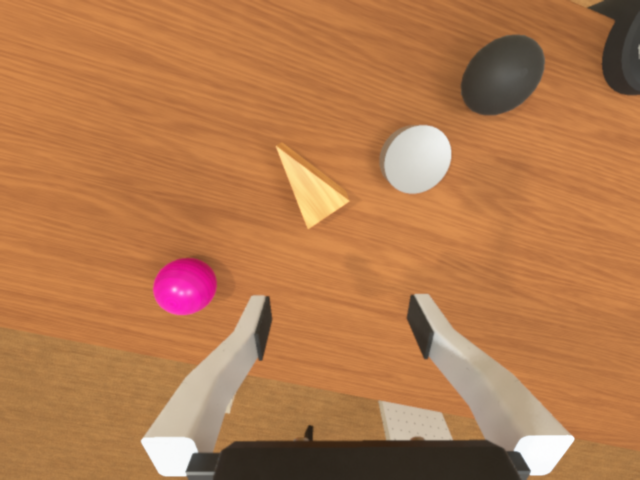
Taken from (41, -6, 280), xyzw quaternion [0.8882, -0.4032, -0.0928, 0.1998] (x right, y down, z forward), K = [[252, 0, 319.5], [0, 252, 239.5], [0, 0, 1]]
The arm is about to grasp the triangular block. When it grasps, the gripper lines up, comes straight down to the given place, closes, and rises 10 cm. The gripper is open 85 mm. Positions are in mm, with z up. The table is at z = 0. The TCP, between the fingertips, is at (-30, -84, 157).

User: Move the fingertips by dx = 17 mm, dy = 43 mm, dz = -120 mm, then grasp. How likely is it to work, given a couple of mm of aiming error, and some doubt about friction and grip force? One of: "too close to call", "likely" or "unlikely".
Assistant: too close to call
